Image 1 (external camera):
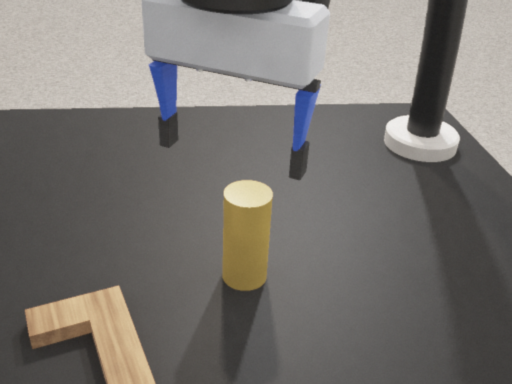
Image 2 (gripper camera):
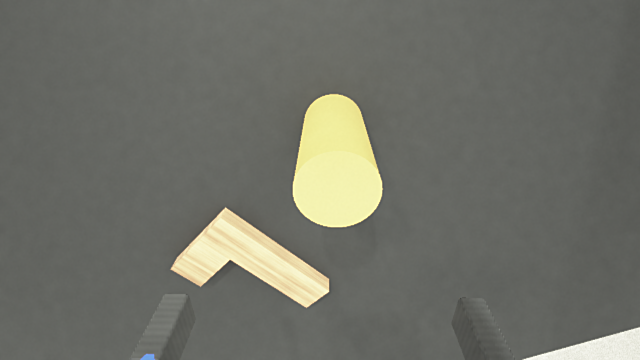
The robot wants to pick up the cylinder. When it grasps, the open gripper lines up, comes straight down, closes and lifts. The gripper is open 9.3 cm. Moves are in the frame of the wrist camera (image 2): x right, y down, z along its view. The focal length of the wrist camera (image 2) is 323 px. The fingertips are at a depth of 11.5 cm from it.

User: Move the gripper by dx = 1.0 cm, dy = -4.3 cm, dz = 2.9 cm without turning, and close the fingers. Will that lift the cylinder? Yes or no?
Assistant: Yes

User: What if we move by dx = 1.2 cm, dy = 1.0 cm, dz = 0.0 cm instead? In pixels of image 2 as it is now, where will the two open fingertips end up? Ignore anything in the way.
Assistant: (227, 335) and (489, 339)
